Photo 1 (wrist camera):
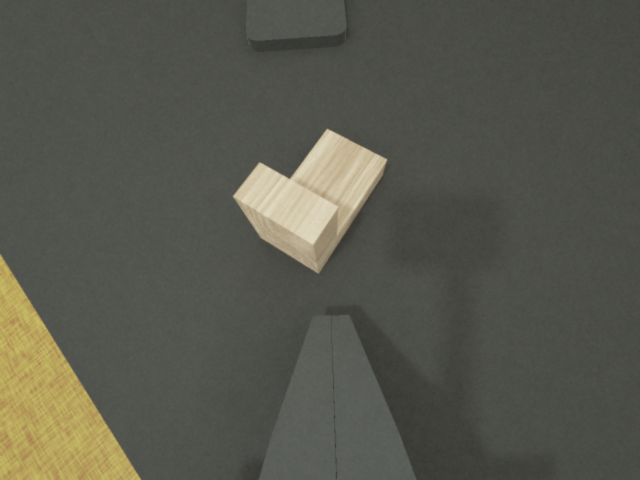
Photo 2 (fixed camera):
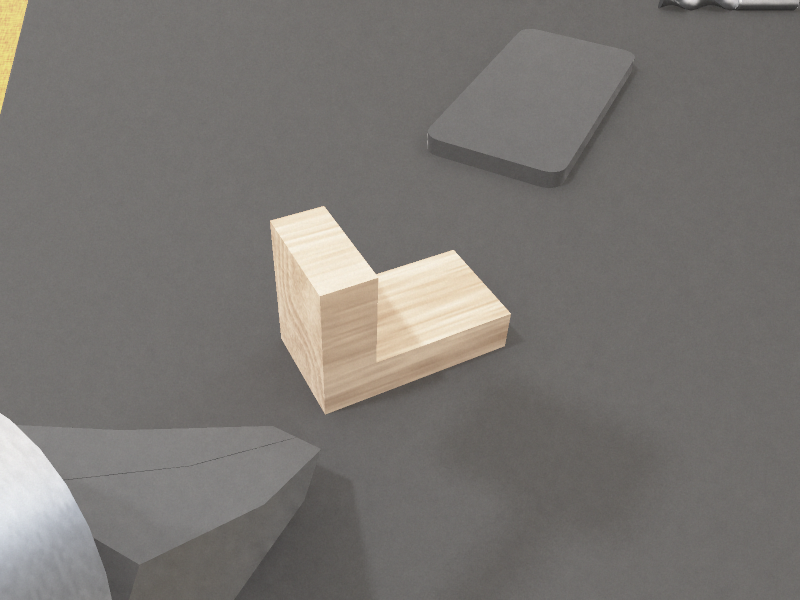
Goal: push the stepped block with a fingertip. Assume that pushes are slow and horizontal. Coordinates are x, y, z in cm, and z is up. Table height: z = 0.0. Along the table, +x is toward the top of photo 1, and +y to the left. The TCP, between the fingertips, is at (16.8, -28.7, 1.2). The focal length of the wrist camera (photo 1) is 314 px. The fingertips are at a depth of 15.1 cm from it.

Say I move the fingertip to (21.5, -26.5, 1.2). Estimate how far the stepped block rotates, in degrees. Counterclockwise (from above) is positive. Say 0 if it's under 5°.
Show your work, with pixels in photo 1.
The push goes from (331, 324) to (289, 233).
In photo 1, it goes mostly up.
The center of mass is at (312, 205). Projected to the push's height, it's at (313, 210).
The push's line passes left of the center of mass.
Pushing up, left of the center of mass, turns it clockwise.
Answer: -16
